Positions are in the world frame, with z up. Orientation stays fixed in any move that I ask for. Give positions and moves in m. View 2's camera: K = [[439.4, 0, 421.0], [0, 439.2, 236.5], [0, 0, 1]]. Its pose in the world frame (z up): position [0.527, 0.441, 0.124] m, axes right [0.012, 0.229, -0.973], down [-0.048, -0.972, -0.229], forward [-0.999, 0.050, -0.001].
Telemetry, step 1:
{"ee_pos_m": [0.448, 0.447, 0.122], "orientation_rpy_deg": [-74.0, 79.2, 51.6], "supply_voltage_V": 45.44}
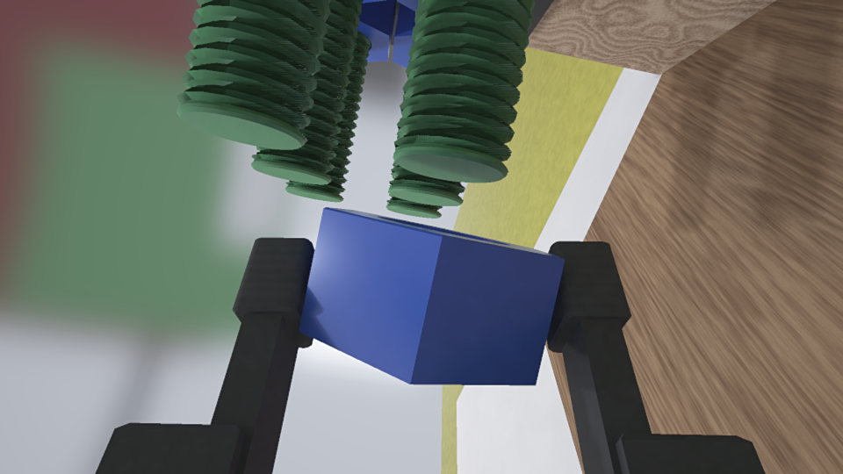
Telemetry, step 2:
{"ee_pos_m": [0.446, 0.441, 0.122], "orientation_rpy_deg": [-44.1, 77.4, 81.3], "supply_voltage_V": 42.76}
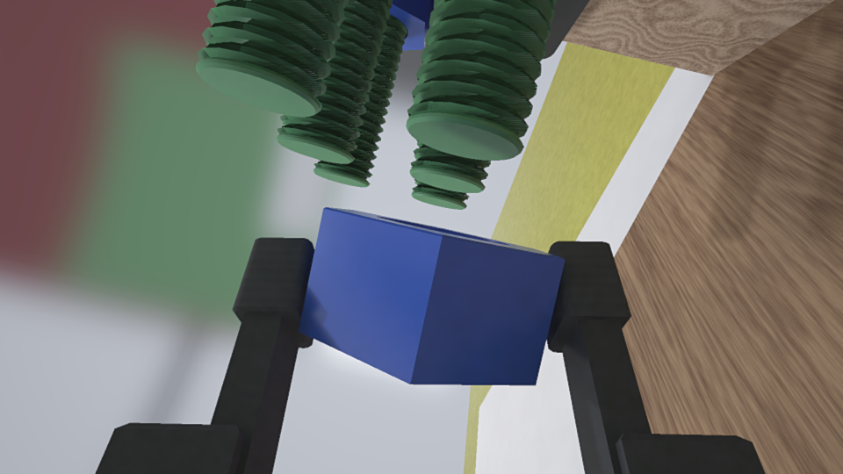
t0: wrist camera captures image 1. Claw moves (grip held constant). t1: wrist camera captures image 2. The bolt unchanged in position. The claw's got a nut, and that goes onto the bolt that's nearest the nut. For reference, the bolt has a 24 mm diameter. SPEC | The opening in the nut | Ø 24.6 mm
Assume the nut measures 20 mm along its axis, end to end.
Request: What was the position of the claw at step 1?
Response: [0.448, 0.447, 0.122]
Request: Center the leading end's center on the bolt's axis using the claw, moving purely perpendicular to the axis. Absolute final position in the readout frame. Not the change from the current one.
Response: [0.441, 0.441, 0.122]
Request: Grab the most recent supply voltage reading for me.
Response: 42.76 V
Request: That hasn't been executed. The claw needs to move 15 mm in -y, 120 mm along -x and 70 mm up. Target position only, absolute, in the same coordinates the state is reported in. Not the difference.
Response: [0.326, 0.426, 0.192]
